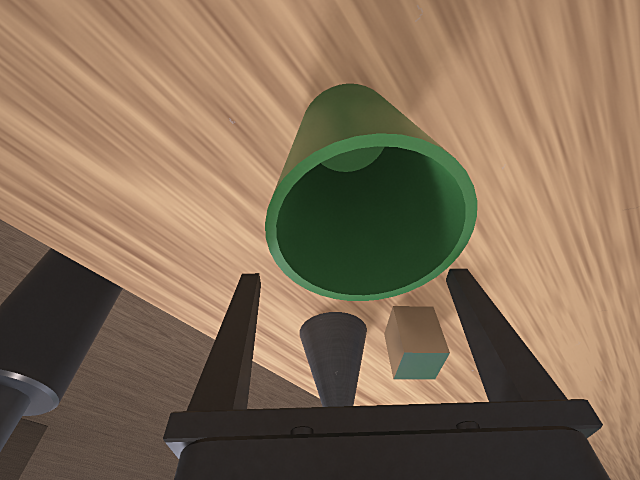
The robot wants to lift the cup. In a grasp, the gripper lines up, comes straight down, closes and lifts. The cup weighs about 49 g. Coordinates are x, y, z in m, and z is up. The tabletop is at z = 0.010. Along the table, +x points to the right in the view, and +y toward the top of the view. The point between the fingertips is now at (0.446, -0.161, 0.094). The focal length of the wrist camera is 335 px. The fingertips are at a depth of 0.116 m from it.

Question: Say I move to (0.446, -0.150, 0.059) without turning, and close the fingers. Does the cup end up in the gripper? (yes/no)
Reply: no

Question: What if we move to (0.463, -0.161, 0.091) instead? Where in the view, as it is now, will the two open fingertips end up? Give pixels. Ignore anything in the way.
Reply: (307, 270) and (490, 266)

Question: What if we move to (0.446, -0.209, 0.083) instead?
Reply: (274, 332) and (414, 329)

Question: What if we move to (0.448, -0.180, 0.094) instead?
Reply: (269, 312) and (438, 308)

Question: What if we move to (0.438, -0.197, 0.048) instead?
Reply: (261, 261) and (385, 258)

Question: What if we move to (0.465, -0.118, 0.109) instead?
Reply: (312, 198) and (592, 193)

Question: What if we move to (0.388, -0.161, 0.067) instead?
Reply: (120, 232) and (282, 229)

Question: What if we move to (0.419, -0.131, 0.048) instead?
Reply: (193, 141) and (359, 138)

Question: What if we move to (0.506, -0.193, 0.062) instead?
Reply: (399, 272) and (532, 269)
